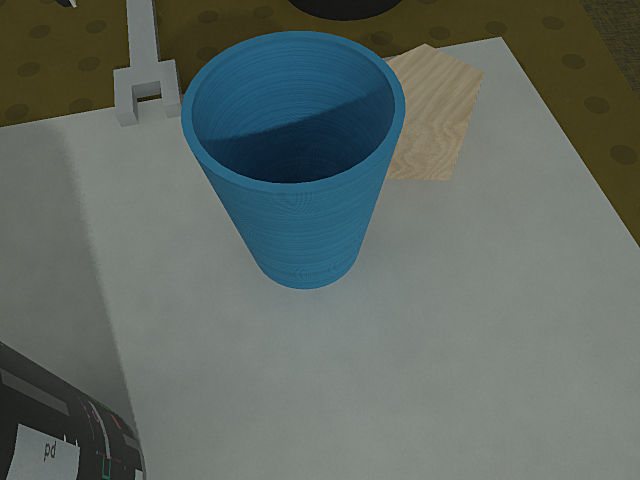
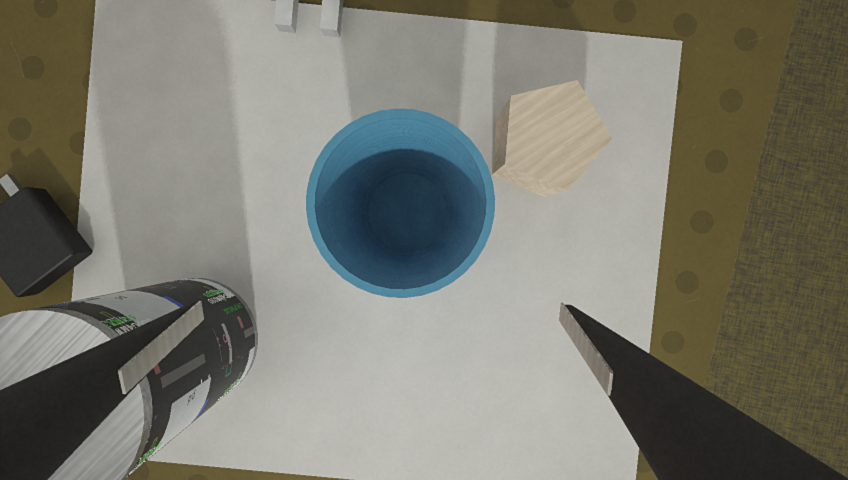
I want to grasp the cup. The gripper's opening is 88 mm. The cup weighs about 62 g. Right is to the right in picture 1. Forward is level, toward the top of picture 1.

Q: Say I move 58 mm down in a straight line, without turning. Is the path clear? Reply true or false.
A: true
